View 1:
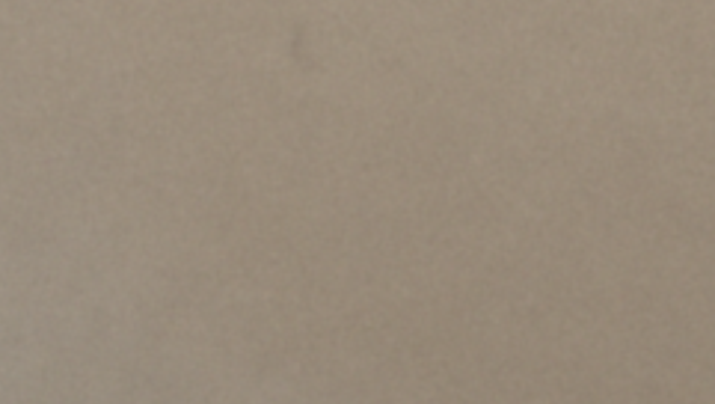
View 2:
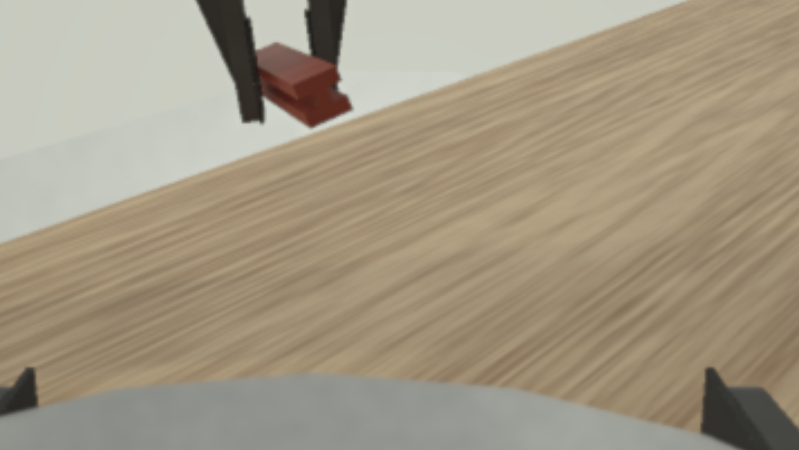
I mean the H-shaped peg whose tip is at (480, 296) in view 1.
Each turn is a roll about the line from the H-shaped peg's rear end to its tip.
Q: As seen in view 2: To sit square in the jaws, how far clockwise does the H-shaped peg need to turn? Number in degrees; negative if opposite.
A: 14
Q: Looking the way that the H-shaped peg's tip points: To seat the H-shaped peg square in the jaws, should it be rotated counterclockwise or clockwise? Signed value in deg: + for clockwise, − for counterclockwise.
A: -14
